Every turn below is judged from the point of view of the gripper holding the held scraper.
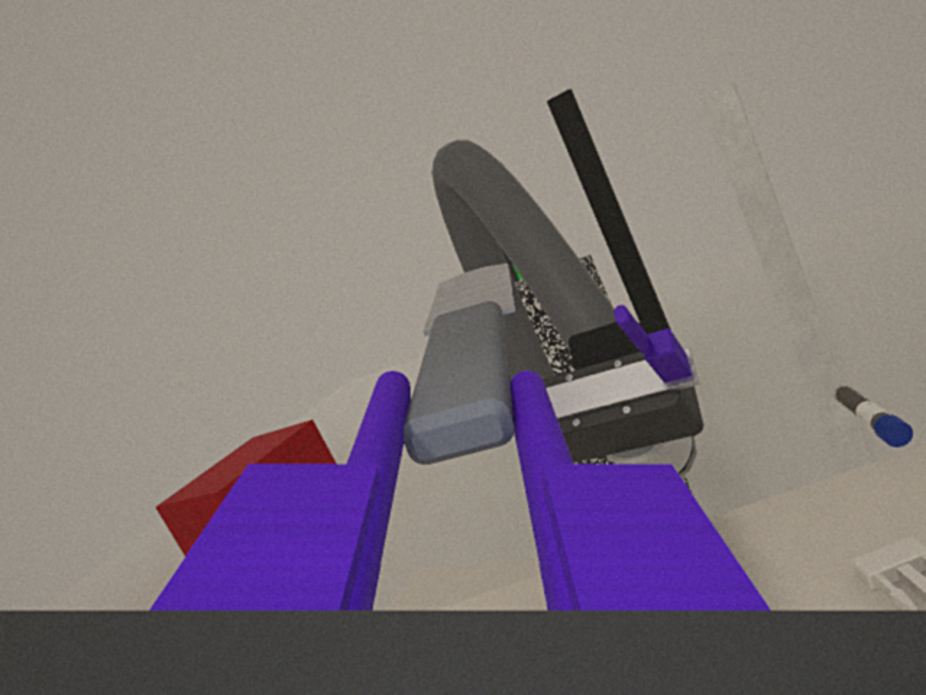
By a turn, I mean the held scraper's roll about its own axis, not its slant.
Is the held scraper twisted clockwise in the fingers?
no

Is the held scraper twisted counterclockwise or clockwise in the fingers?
counterclockwise

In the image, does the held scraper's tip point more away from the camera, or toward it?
away
